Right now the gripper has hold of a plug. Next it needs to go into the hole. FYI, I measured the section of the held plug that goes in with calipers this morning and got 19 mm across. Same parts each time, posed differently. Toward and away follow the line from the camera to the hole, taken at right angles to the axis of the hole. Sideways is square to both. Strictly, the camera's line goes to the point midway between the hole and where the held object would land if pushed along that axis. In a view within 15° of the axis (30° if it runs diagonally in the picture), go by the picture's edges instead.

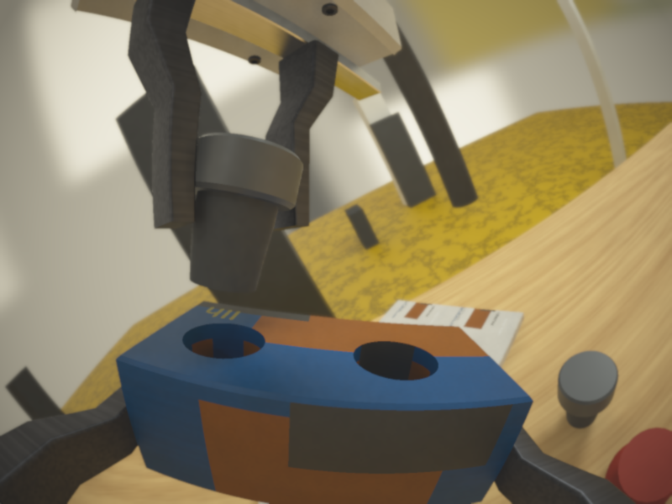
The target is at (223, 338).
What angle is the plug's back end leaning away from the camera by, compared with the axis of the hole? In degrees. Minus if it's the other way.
4
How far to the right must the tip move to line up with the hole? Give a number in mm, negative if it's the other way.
0.2
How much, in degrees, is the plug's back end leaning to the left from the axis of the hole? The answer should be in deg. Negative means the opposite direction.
-7
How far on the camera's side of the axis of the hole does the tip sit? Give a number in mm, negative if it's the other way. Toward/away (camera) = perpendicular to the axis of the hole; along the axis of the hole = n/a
-3.0
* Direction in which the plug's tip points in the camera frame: [-0.18, 0.98, 0.00]

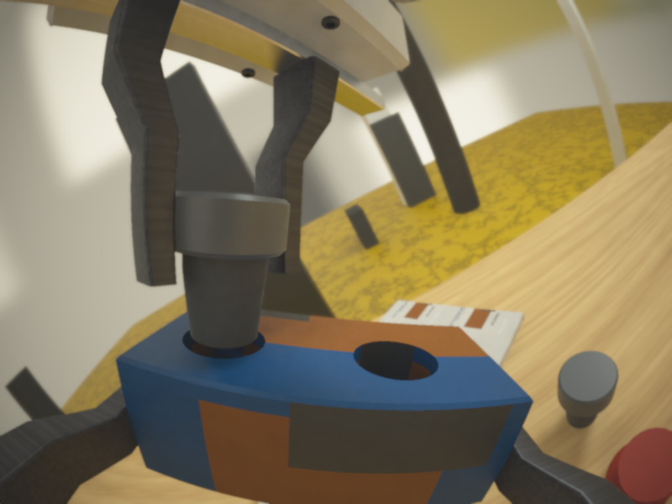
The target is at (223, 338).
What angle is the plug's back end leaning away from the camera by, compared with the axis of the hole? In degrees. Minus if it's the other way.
0
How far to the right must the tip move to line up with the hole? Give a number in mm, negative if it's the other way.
-0.1
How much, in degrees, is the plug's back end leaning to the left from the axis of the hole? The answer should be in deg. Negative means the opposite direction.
0
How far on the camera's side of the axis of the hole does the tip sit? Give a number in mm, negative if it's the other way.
-0.3
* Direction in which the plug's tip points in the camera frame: [-0.10, 0.99, 0.12]

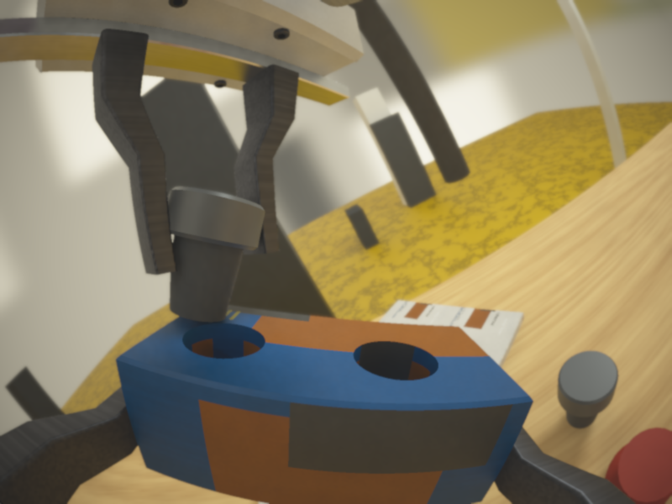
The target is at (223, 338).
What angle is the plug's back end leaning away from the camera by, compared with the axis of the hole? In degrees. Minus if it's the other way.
5
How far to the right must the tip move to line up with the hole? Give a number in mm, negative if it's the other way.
6.5
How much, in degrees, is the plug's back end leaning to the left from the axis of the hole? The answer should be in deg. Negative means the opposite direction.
-9
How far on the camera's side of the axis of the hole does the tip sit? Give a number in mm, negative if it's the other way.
-13.8
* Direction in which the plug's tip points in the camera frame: [-0.20, 0.98, -0.02]
